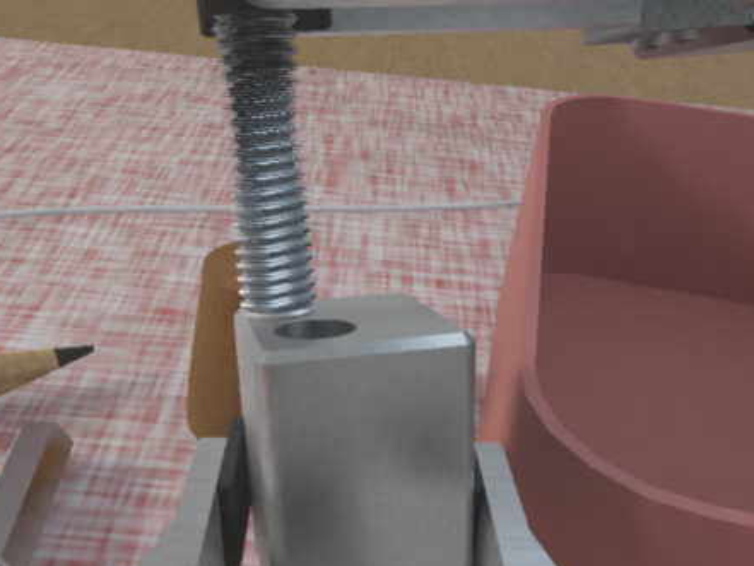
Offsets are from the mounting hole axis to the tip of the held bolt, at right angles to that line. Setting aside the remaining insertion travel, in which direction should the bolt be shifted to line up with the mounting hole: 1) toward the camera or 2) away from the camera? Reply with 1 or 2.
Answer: 1
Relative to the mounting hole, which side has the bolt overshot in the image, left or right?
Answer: Left
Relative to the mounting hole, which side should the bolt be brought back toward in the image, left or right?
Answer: Right
